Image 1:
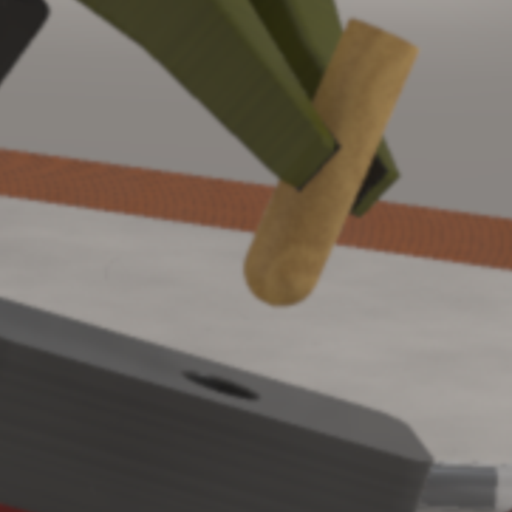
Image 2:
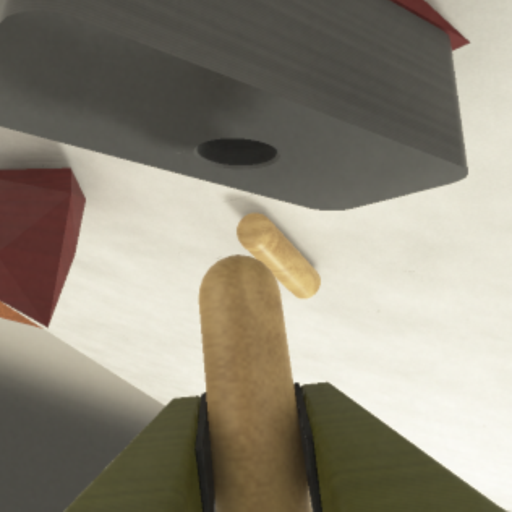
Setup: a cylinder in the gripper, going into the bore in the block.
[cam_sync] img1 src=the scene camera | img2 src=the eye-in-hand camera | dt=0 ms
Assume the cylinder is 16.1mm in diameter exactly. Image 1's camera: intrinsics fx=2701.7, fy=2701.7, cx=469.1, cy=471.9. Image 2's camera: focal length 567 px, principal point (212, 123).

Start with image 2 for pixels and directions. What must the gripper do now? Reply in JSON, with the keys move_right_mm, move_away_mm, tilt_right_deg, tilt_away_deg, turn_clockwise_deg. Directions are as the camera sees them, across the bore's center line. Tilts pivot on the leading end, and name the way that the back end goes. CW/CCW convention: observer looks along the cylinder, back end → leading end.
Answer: {"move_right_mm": -0.5, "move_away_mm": -4.6, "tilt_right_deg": -9, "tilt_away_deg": 1, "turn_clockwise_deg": 0}
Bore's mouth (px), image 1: (221, 385)
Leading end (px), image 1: (266, 303)
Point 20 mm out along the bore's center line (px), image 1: (250, 296)
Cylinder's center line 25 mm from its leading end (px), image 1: (314, 194)
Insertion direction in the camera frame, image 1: [-0.33, 0.93, 0.18]
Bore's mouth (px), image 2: (236, 154)
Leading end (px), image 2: (234, 256)
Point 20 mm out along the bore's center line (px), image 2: (232, 251)
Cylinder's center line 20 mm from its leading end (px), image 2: (247, 363)
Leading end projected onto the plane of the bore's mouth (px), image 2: (238, 162)
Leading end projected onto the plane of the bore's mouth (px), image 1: (236, 393)
